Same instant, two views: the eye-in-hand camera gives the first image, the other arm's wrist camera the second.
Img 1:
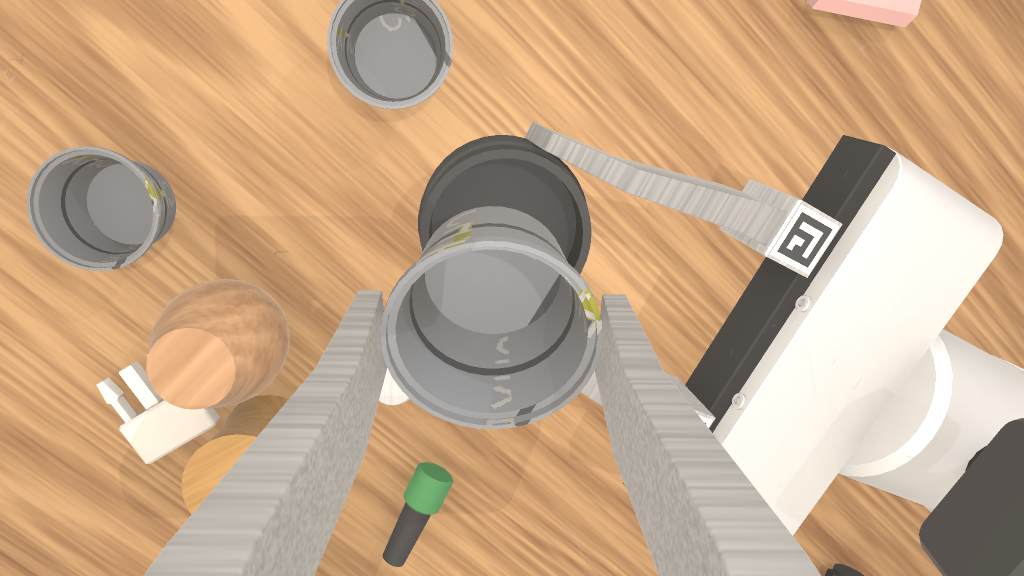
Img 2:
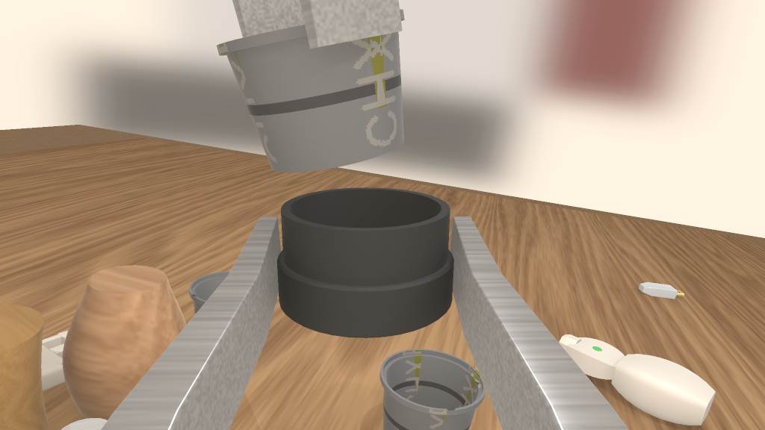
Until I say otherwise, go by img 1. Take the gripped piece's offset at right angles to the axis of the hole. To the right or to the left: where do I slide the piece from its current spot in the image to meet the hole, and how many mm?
To the right, 4 mm
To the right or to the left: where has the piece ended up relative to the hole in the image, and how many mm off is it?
To the left, 4 mm
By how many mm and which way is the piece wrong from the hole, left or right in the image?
4 mm left
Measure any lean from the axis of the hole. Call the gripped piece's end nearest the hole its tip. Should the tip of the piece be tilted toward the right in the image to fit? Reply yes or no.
no
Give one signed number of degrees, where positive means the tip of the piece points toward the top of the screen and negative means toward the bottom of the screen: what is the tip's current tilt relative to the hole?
11
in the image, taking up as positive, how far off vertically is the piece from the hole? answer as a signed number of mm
-6 mm
